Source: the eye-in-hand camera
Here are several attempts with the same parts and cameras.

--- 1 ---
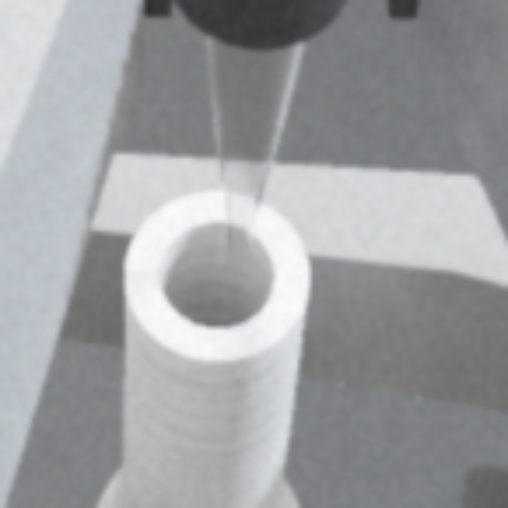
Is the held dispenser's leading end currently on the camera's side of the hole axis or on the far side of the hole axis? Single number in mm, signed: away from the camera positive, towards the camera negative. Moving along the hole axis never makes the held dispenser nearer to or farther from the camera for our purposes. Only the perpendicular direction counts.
2

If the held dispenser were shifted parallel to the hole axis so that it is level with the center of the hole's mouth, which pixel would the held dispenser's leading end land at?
[237, 261]

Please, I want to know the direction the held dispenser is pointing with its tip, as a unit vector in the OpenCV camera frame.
[-0.01, 0.58, 0.81]

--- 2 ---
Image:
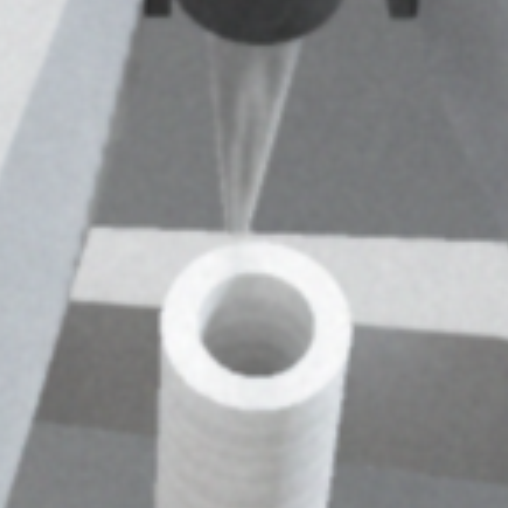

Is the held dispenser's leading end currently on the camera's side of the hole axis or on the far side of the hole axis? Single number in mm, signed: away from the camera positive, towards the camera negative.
9

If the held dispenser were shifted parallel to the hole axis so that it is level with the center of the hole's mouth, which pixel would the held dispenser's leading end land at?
[236, 233]

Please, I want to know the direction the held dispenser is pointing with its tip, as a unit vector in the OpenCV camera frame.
[-0.02, 0.57, 0.82]

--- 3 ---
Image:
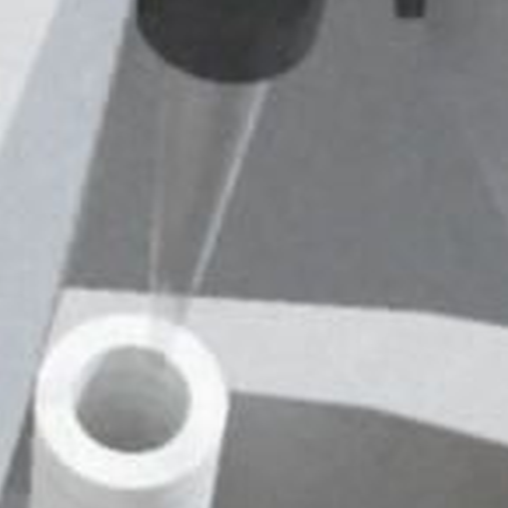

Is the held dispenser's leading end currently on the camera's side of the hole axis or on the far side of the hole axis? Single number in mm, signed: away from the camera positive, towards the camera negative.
2

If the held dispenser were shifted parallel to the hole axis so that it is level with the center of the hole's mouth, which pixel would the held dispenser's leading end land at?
[156, 377]

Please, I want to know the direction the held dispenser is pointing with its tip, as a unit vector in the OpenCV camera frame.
[-0.11, 0.71, 0.70]

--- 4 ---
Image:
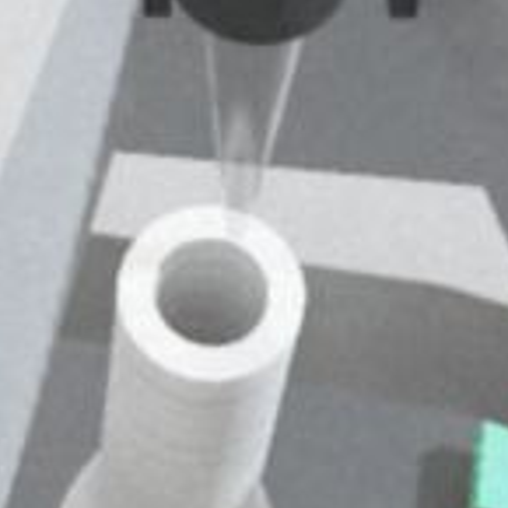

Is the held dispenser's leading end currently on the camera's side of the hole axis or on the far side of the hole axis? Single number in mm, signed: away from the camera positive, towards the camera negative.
6

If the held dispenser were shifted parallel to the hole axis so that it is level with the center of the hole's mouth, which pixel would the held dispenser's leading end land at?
[234, 239]

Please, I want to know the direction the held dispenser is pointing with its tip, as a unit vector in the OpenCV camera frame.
[-0.02, 0.57, 0.82]

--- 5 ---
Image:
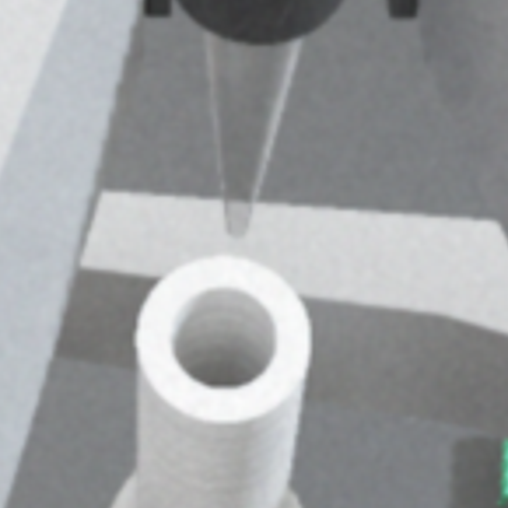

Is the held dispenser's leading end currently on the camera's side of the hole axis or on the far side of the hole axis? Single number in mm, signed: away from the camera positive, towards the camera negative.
1

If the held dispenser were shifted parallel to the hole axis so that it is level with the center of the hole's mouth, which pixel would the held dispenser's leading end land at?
[228, 324]

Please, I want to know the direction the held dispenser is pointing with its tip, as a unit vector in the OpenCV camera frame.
[-0.02, 0.57, 0.82]
